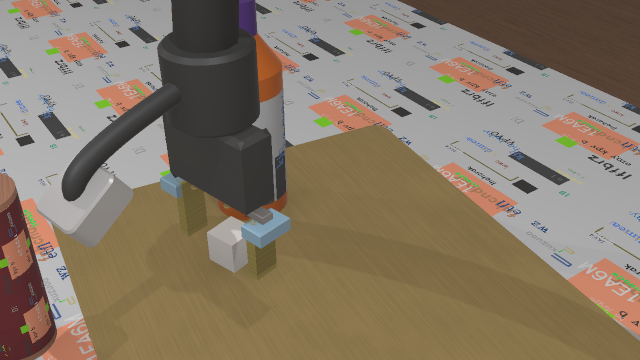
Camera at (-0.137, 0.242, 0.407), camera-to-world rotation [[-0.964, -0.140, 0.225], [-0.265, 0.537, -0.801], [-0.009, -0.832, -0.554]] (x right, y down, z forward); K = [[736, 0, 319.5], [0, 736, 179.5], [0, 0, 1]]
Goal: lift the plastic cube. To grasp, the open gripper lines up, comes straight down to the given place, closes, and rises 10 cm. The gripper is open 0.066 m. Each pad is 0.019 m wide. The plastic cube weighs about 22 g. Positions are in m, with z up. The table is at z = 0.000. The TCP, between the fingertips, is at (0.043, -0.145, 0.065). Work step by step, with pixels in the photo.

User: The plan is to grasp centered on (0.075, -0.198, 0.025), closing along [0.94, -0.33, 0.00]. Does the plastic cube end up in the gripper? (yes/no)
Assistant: Open fingertips: (188, 228) and (249, 256)
Their height above the table: 0.025 m
Way in: clear.
The fingers overlap it by 0.004 m from their tips.
Width at the pads: 0.029 m
Once gripped, the pads press on it head-on.
Weight: about 22 g
Center of mass: (232, 244), 0.011 m horizontally from the middle of where it's gripped
The pads can hold that.
Answer: yes
